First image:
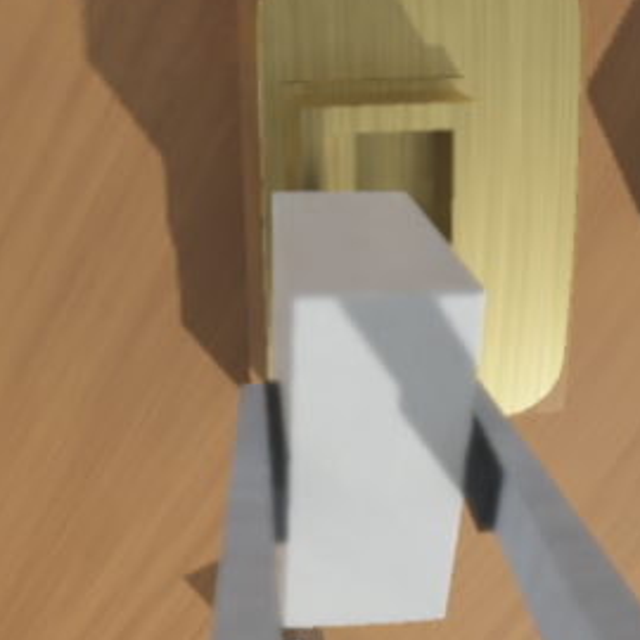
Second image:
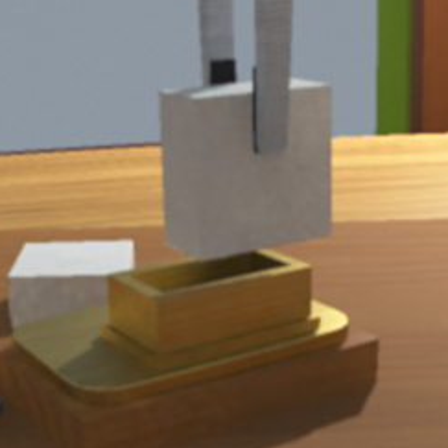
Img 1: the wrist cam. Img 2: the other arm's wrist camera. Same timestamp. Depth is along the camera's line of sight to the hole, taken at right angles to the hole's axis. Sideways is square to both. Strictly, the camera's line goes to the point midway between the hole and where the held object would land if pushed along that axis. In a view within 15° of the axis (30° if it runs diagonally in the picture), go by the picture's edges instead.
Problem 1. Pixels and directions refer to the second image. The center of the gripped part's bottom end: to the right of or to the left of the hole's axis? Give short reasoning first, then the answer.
Leading end at (249, 240), hole at (210, 269)
Gap along the axis ≈ 10.3 mm
Pushed straight in, it lands at (249, 274)
Its miss has a component of 39.1 px to the right
Scale that way ≈ 3.45 px/mm
Offset = 39.1 / 3.45 = 11.3 mm
Answer: Right

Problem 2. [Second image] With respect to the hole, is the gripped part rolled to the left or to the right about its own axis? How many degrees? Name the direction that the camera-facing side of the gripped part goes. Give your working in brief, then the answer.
Across its leading end, its midline runs from (183, 253) to (309, 228)
Matched to the hole, that would run from (185, 254) to (308, 228)
So it's rolled about 2° to the left
Answer: 2 deg left

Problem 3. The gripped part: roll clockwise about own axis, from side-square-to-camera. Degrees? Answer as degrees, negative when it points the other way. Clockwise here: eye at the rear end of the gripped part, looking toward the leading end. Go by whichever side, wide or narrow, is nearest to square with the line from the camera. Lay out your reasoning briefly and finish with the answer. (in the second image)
Across its leading end, its midline runs from (183, 253) to (309, 228)
Square to the camera, that would run from (174, 241) to (324, 239)
So it's rolled about 33° anticlockwise
Answer: -33

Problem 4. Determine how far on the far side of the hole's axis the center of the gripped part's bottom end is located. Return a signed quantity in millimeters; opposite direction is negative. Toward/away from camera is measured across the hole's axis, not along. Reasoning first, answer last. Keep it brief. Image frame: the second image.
The second image: leading end at (249, 240), hole at (210, 269)
The first image: leading end at (335, 328), hole at (391, 263)
Let g be the gap along the axis, d the offset away from the second image's camera, and s the offset to the right in the second image
s ≈ 11.3 mm
In the second image it looks 8.2 mm out along the axis: 0.95 g + 0.3 d - 0.01 s = 8.2
In the first image it looks 4.7 mm out along the axis: 0.37 g + 0.81 d + 0.45 s = 4.7
Solving: g = 10.4 mm, d = -5.2 mm
Answer: -5.2

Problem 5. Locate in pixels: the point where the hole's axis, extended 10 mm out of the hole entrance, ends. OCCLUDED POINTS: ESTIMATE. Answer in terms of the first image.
(402, 284)

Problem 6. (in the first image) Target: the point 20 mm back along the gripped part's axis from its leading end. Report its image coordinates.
(351, 385)

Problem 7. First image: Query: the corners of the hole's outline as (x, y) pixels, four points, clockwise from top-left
(328, 133), (454, 128), (446, 378), (330, 386)

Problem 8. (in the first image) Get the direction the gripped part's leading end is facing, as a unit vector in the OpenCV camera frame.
[0.00, -0.15, 0.99]

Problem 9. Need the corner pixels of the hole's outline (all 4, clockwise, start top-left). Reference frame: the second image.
(126, 274), (251, 249), (291, 265), (162, 293)

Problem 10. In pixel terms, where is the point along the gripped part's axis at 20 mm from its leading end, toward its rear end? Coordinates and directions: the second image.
(248, 171)

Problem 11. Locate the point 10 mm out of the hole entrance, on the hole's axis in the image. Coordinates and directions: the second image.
(209, 237)

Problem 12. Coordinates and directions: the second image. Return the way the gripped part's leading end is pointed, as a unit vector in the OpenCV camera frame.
[0.03, 0.95, 0.31]

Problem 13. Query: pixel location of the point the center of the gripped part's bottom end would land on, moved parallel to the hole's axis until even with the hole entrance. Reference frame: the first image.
(328, 303)
